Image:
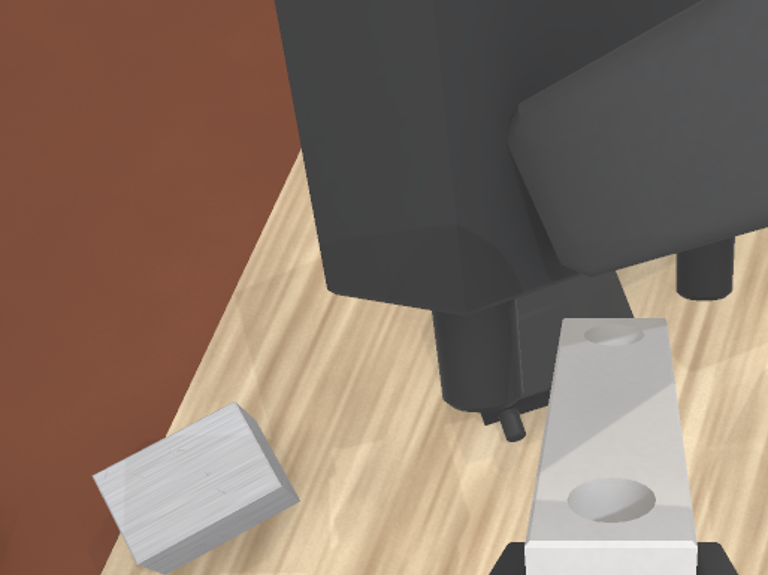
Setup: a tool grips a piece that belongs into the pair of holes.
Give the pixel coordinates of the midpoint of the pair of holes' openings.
[613, 401]
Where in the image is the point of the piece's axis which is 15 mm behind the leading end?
[609, 182]
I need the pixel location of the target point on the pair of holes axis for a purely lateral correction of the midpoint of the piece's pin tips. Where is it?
[612, 338]
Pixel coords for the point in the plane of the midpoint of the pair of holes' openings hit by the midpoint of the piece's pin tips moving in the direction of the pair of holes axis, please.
[613, 402]
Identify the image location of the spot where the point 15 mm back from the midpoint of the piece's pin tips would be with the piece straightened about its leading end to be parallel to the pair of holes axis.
[612, 183]
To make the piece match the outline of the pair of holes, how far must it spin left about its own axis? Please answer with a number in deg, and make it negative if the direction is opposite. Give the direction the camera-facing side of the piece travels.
-32
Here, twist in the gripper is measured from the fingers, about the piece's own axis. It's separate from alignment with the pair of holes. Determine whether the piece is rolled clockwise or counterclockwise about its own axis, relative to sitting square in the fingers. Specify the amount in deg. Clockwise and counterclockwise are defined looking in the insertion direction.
31° clockwise
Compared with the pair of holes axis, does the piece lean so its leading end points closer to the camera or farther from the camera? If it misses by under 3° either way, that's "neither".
closer
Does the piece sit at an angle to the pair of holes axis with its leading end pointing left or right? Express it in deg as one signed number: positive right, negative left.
1
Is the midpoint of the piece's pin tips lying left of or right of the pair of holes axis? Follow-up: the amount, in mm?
0 mm
